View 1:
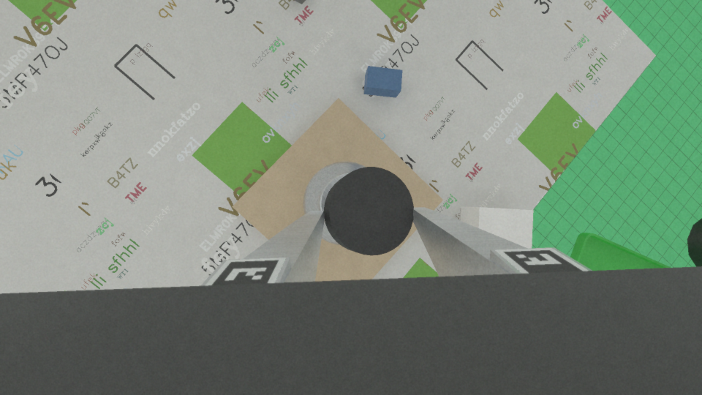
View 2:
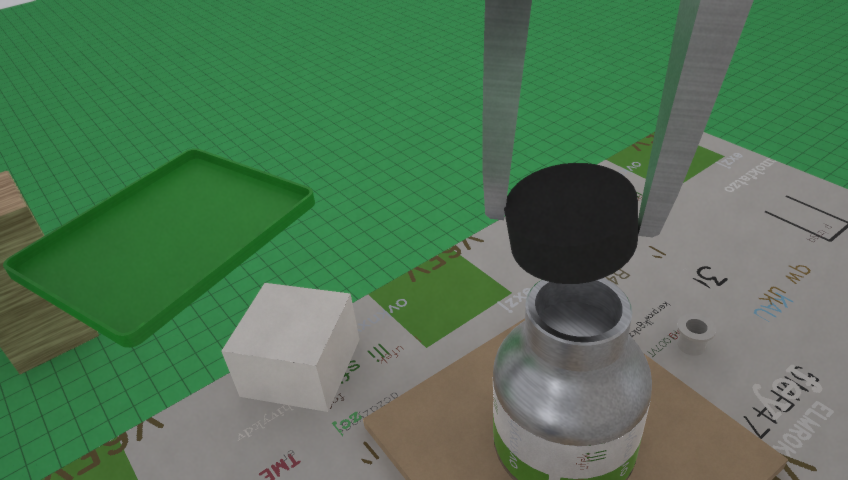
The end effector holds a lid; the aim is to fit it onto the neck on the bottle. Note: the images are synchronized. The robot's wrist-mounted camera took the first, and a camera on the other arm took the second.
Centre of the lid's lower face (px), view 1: (363, 212)
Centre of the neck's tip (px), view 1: (351, 203)
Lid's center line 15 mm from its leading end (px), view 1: (370, 210)
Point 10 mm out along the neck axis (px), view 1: (352, 203)
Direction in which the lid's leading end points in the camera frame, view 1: [-0.25, 0.08, 0.97]
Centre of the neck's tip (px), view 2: (578, 304)
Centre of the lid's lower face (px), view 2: (572, 239)
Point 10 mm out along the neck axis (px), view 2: (580, 287)
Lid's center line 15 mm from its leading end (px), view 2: (570, 210)
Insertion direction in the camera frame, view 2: [0.07, 0.78, 0.63]
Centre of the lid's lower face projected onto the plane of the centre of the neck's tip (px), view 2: (567, 295)
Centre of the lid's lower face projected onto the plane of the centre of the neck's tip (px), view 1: (357, 210)

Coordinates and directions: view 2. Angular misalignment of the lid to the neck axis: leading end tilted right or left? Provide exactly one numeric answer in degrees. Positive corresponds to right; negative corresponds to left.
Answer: 7

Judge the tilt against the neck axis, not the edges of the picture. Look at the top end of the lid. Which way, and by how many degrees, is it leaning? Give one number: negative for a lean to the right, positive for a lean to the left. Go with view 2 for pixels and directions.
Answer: +7°

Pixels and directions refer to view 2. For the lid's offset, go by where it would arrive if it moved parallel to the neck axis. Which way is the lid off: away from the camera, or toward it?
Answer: away

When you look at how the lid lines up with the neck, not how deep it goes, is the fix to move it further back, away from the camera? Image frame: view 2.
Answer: No

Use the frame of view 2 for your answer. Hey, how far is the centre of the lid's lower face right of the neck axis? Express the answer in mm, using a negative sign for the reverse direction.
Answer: -4.8

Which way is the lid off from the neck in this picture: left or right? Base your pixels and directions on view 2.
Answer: left

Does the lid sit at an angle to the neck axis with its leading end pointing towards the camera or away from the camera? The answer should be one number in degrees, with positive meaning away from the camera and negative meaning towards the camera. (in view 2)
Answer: 4

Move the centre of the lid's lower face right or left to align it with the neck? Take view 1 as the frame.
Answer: Left

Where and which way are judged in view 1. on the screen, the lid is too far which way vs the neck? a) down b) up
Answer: a

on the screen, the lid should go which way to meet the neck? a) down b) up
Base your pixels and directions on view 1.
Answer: b

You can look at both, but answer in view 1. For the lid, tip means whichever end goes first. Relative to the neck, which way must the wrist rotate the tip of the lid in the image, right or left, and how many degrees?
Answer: Right, 8 degrees

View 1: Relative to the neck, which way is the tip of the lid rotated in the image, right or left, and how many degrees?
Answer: Left, 8 degrees
